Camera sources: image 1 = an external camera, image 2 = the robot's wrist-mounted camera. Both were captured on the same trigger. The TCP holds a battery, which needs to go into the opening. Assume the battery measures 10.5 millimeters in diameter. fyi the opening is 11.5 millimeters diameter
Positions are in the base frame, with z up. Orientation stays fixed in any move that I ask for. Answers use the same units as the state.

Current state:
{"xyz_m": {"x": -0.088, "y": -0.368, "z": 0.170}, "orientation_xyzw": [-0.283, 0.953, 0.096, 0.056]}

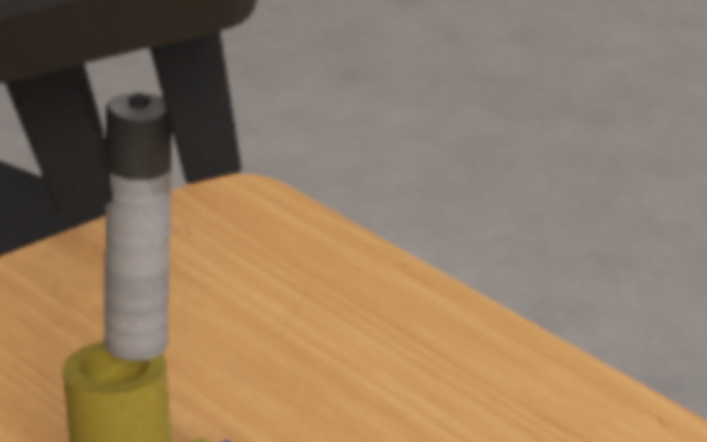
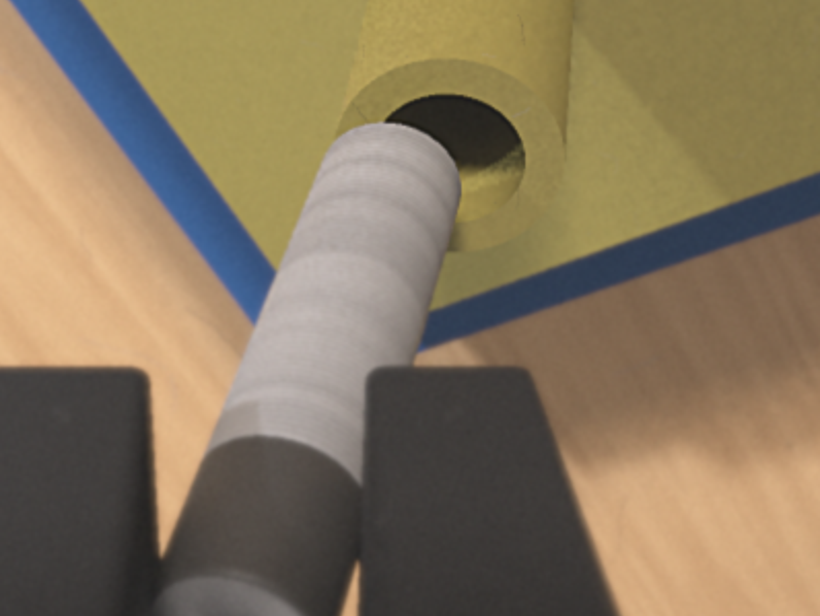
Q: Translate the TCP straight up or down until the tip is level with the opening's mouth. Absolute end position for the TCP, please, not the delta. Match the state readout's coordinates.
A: {"x": -0.088, "y": -0.368, "z": 0.166}
